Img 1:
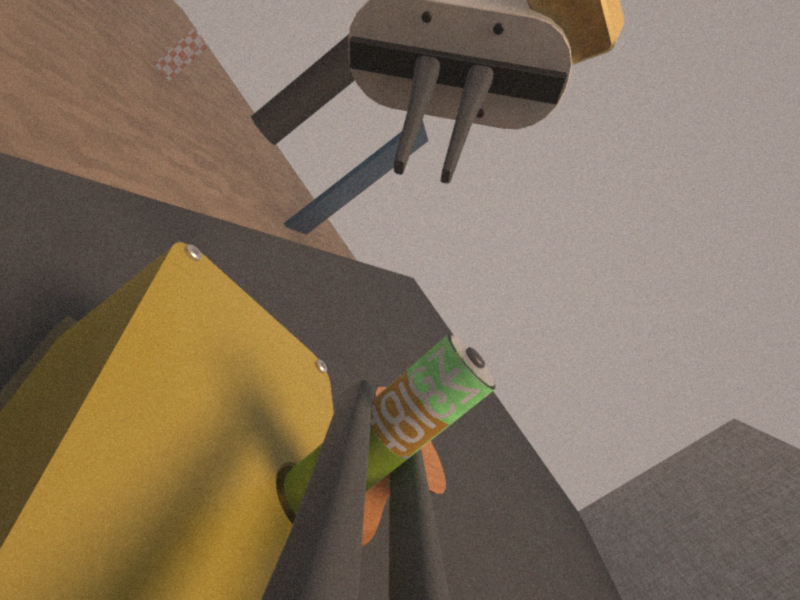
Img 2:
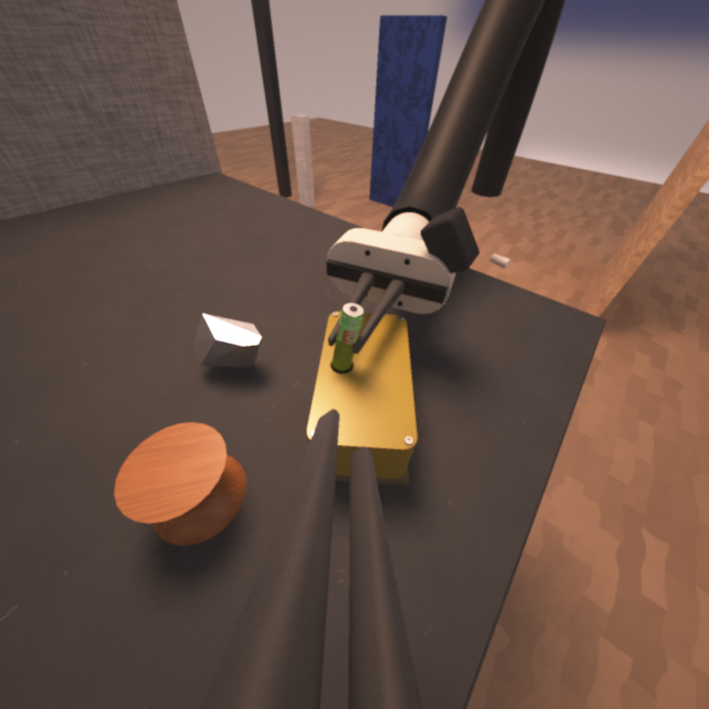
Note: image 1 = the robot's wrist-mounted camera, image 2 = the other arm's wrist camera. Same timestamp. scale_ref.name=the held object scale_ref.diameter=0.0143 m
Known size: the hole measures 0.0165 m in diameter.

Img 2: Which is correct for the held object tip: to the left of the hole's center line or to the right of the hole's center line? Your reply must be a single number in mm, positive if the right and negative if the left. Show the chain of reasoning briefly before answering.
Tip at (341, 363), hole at (341, 364)
Gap along the axis ≈ 1.1 mm
Pushed straight in, it lands at (341, 364)
Its miss has a component of 0.6 px to the left
Scale that way ≈ 1.35 px/mm
Offset = 0.6 / 1.35 = 0.4 mm
Answer: -0.4
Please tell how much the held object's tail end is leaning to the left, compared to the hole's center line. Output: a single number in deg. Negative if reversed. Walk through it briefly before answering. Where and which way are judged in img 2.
Tip at (341, 363)
50 mm back along its center line: (353, 309)
If it were straight, that would be at (340, 309)
The difference has a component of 12.4 px to the right
At about 1.62 px/mm, that's 12.4 / 1.62 = 7.7 mm
Its tail end leans asin(7.7 / 50) = 9° that way, so its tip points to the left
Answer: -9
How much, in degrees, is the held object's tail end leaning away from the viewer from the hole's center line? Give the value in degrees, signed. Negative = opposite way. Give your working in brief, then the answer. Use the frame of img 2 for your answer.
If it were straight, the held object would be seen about 42° from end-on
It's seen about 43° from end-on
Its tail end leans 43 - 42 = 1° away from the viewer, so its tip points toward the viewer
Answer: 1
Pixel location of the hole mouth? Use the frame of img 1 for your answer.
(302, 497)
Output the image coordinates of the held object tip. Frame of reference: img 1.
(307, 496)
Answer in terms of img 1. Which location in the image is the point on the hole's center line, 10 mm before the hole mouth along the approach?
(337, 474)
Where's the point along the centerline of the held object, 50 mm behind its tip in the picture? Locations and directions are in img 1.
(473, 359)
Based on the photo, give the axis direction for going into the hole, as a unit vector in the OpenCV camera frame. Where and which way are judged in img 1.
[-0.81, 0.58, 0.14]
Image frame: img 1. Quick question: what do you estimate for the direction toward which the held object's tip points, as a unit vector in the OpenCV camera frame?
[-0.72, 0.66, 0.23]
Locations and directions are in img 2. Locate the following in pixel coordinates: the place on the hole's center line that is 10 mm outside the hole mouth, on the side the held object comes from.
(341, 355)
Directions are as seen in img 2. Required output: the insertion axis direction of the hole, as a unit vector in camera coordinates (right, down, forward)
[-0.03, 0.69, 0.72]
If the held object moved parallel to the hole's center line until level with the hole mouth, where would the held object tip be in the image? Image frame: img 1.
(304, 499)
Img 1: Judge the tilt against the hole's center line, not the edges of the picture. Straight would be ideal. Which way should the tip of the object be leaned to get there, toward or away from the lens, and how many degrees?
Toward the lens, 7°
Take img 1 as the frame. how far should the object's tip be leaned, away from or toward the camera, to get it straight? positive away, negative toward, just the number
-7°
